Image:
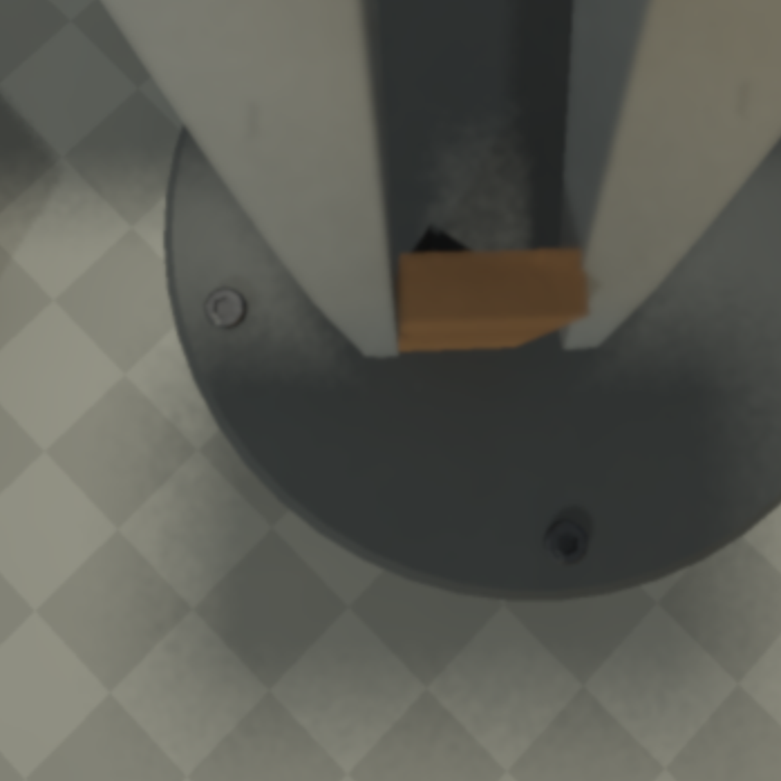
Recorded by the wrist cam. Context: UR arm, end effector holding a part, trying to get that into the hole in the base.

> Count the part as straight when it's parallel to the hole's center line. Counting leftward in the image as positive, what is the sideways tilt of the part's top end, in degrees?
-2°
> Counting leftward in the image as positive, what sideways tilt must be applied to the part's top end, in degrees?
2°
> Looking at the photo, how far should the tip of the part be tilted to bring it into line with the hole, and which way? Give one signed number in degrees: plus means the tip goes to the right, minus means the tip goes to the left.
2°
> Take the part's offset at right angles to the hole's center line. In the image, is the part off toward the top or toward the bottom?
Bottom
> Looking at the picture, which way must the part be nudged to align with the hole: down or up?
Up
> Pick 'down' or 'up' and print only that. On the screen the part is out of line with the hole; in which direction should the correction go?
up
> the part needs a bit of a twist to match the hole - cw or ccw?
cw
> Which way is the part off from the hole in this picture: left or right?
left
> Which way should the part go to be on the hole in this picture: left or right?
right
